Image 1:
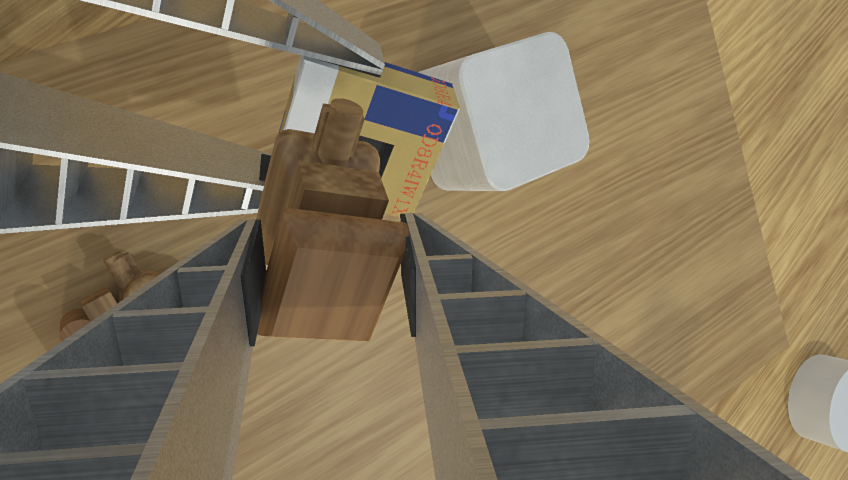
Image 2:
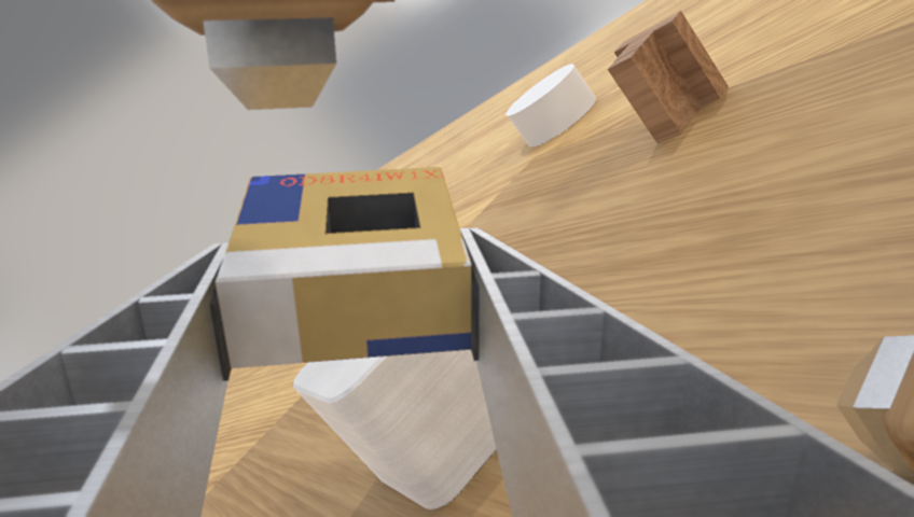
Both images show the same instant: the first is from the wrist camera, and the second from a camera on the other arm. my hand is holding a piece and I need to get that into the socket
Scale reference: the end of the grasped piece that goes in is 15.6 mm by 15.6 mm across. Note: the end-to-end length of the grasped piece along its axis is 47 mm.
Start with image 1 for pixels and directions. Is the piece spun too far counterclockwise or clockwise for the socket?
Counterclockwise

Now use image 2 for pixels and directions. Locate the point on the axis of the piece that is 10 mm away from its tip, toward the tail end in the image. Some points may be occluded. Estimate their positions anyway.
(274, 29)

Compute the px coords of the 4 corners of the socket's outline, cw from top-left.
(327, 196), (413, 192), (421, 228), (324, 234)

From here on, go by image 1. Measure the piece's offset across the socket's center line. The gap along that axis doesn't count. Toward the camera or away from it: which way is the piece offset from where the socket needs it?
Toward

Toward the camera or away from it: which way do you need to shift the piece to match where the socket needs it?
Away

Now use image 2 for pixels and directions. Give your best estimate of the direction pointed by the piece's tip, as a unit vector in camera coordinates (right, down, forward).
[0.03, 0.95, 0.32]

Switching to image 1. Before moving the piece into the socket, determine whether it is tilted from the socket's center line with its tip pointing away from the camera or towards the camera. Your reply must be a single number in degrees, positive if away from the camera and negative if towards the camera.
-2.6

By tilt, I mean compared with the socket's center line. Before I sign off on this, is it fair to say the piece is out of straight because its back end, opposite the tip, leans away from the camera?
Yes

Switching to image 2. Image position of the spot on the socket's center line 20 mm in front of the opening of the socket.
(364, 99)

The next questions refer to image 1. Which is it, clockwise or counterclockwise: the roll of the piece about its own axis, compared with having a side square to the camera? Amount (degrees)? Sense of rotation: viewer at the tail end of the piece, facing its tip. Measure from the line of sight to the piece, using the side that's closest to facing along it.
23.6° clockwise

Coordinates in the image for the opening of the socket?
(357, 161)

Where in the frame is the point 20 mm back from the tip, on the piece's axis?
(314, 207)

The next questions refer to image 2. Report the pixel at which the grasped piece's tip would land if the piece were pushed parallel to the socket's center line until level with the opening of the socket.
(300, 262)

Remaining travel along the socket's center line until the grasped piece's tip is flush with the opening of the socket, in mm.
24.5 mm

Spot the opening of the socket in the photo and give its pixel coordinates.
(372, 211)

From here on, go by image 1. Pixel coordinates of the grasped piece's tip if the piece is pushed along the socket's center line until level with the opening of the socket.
(306, 107)

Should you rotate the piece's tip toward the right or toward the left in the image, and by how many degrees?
Toward the right, 8.6°

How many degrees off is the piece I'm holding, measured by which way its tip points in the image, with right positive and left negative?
-8.6°

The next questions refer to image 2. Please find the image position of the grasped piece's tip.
(282, 104)

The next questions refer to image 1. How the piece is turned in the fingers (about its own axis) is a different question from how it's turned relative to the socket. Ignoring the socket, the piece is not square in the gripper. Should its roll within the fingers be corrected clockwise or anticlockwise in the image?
Anticlockwise

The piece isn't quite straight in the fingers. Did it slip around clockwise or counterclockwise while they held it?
It slipped around clockwise, 17.9 degrees.

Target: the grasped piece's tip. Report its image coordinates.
(302, 155)
